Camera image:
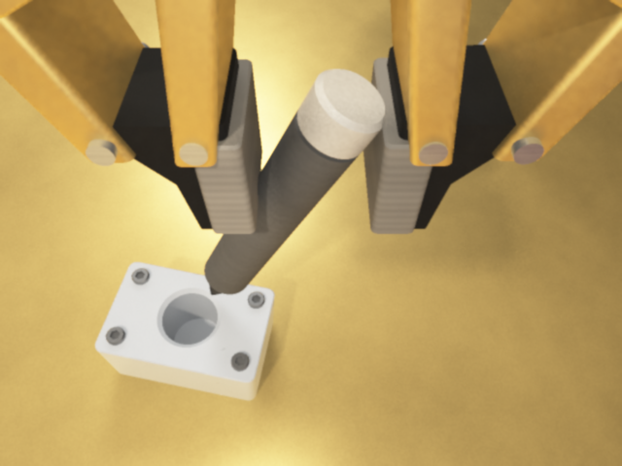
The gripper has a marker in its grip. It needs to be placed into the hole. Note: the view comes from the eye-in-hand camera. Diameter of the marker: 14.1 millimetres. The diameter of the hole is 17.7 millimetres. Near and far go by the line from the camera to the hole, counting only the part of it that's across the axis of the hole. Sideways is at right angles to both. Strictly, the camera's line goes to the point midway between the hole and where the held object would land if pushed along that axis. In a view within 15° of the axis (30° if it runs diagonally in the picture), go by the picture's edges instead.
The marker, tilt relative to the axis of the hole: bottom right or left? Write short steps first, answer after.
Bottom at [212, 293]
50 mm back along its center line: [266, 219]
If it were straight, that would be at [193, 205]
The difference has a component of 66.1 px right
At about 4.2 px/mm, that's 66.1 / 4.2 = 15.7 mm
Its back end leans asin(15.7 / 50) = 18° that way, so its bottom points left
Answer: left
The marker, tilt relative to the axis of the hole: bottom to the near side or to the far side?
far side
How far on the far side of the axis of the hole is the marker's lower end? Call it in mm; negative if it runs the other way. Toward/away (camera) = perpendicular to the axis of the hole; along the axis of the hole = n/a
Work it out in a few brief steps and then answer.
Bottom at [212, 293], hole at [189, 316]
Gap along the axis ≈ 1.7 mm
Pushed straight in, it lands at [213, 295]
Its miss has a component of 13.3 px to the far side
Scale that way ≈ 2.81 px/mm
Offset = 13.3 / 2.81 = 4.7 mm
Answer: 4.7
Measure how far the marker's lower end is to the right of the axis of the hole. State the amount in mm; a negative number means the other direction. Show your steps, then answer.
Bottom at [212, 293], hole at [189, 316]
Gap along the axis ≈ 1.7 mm
Pushed straight in, it lands at [213, 295]
Its miss has a component of 28.4 px right
Scale that way ≈ 3.17 px/mm
Offset = 28.4 / 3.17 = 9.0 mm
Answer: 9.0
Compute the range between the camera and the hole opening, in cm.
15.5 cm
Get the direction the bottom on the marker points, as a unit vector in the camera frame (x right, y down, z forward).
[-0.42, 0.46, 0.79]
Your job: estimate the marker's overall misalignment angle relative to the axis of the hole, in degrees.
20
